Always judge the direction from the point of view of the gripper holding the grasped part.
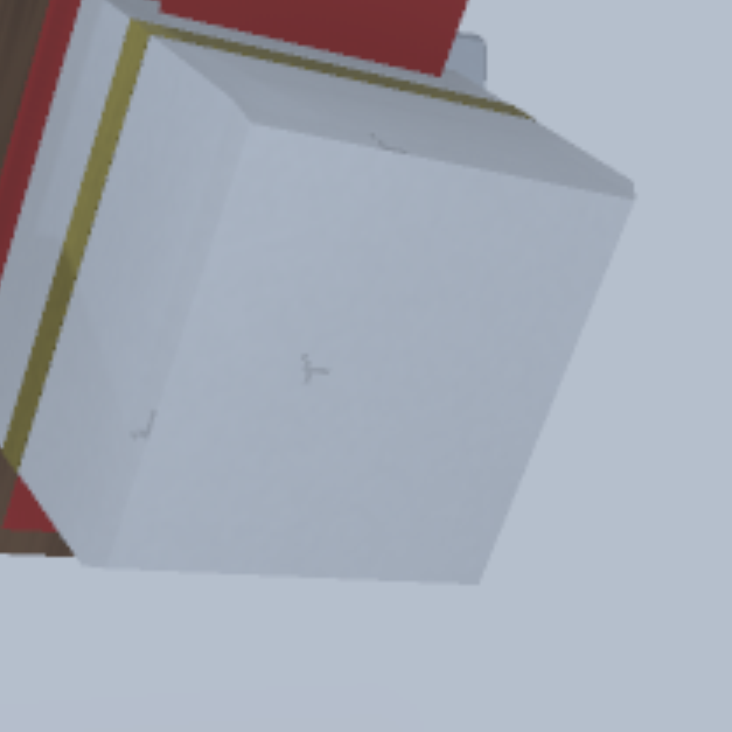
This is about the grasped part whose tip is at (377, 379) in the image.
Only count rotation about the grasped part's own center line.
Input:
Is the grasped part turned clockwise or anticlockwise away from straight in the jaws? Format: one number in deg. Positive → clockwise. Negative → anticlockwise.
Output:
-6.1

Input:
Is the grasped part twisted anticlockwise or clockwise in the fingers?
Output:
anticlockwise
